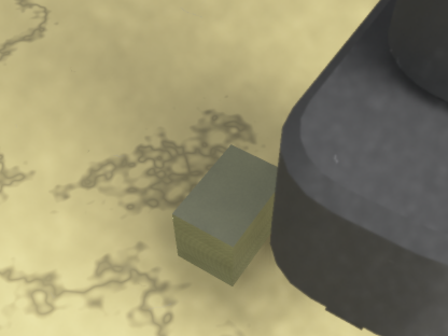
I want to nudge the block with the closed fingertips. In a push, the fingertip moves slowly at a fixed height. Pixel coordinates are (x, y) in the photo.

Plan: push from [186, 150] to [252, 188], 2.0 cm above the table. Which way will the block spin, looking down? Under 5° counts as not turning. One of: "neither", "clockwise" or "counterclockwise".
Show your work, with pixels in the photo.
In the photo, it goes mostly right.
The center of mass is at [231, 215]. Projected to the push's height, it's at [231, 207].
The push's line passes above the center of mass.
Pushing right, above the center of mass, turns it clockwise.
Answer: clockwise
